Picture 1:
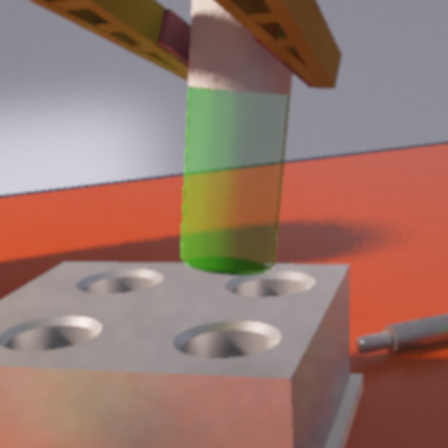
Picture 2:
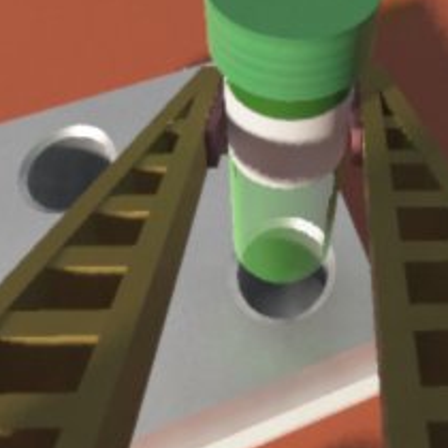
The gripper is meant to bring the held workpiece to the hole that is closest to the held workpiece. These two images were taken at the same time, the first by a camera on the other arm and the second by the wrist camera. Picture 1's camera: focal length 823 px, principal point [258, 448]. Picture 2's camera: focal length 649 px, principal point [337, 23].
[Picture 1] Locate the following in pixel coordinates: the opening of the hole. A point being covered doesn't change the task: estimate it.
[226, 338]
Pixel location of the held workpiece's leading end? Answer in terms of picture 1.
[227, 265]
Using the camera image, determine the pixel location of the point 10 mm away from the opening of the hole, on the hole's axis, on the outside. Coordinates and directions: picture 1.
[223, 291]
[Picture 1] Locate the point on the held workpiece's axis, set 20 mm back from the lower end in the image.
[234, 159]
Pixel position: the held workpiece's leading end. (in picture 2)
[283, 238]
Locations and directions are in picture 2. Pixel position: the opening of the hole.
[282, 268]
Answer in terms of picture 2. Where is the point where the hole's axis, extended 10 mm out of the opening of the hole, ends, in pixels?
[278, 250]
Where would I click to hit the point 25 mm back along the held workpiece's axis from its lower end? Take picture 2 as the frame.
[286, 162]
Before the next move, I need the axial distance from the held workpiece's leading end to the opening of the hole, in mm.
15.3 mm
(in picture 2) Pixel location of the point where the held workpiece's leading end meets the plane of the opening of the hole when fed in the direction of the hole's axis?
[288, 266]
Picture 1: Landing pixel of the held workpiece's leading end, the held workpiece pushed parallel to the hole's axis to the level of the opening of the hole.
[232, 339]
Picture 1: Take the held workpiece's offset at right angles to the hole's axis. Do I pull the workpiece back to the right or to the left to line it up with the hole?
left
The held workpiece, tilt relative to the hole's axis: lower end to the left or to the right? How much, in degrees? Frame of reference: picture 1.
Left, 8 deg
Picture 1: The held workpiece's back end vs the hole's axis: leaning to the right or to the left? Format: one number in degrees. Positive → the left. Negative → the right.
-8
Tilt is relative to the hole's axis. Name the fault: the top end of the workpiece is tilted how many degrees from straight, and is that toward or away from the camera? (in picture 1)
2 degrees away from the camera
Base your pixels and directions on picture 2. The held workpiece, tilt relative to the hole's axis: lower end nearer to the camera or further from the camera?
Nearer
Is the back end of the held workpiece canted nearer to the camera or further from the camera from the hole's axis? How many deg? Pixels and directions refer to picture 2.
Further, 5 deg
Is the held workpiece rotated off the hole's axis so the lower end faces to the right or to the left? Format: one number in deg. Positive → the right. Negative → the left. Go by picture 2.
-7
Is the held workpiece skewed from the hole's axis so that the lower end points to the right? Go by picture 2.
No
